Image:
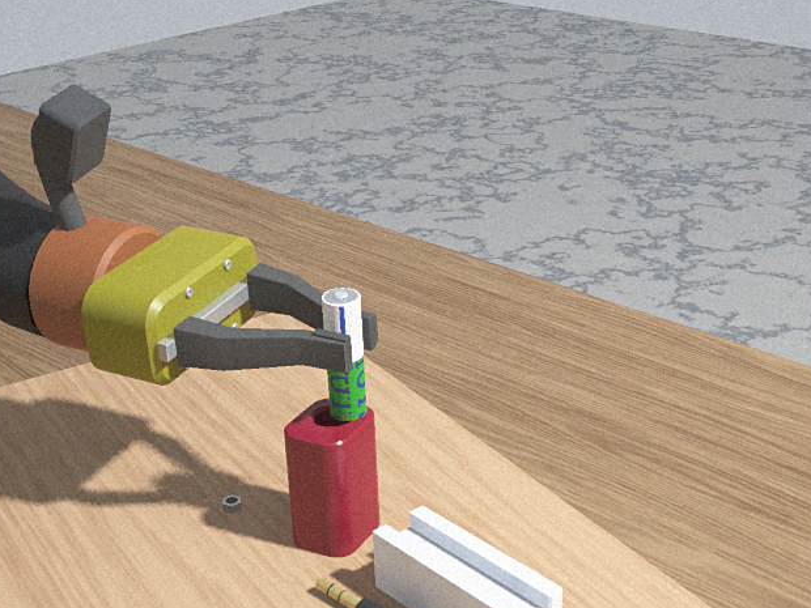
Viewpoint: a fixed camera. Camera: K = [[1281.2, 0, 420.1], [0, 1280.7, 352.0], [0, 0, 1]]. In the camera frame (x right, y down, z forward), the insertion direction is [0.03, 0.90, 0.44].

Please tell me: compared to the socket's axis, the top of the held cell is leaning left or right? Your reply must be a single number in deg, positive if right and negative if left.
0
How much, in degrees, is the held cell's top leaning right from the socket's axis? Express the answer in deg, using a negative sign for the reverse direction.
0
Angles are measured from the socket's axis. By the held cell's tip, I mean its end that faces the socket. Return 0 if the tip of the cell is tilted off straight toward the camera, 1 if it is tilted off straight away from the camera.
1
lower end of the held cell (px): [348, 411]
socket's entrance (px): [332, 415]
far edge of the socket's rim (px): [331, 406]
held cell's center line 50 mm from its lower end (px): [342, 323]
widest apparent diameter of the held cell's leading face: 36 px
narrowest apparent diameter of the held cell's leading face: 19 px
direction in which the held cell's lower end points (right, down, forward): [0.03, 0.87, 0.50]
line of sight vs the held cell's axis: 58°
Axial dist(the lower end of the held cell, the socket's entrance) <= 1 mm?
yes
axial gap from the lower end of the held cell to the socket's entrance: 0.6 mm
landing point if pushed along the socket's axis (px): [348, 412]
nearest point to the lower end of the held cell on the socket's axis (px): [332, 414]
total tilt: 3°
